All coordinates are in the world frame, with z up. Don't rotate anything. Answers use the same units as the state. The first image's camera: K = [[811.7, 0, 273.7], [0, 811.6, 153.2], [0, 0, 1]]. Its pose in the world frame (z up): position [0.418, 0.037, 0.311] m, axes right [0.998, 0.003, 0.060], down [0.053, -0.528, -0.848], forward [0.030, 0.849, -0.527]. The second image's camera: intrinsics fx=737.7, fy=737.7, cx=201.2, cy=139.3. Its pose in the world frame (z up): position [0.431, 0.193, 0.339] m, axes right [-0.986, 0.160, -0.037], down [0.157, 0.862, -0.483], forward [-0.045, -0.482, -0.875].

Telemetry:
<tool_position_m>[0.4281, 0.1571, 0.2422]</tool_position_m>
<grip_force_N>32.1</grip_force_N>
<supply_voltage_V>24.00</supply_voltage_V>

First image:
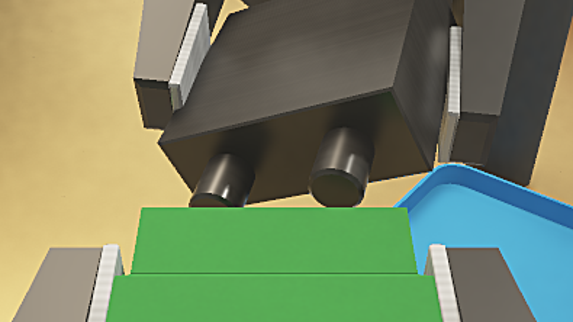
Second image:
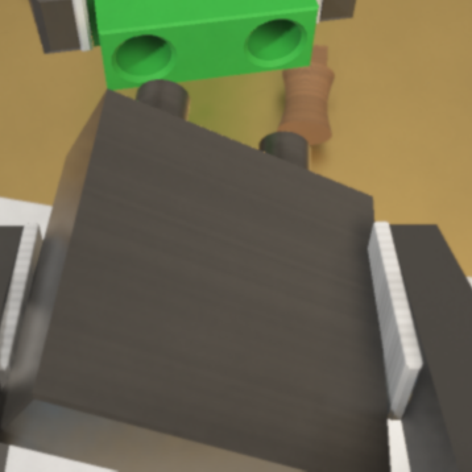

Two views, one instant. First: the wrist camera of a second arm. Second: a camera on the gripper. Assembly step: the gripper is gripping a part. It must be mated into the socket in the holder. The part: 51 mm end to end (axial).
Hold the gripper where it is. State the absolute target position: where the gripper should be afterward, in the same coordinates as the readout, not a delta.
[0.4281, 0.1571, 0.2422]
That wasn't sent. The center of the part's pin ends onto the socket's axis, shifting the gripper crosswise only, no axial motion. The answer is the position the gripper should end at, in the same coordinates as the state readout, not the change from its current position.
[0.4283, 0.1563, 0.2467]
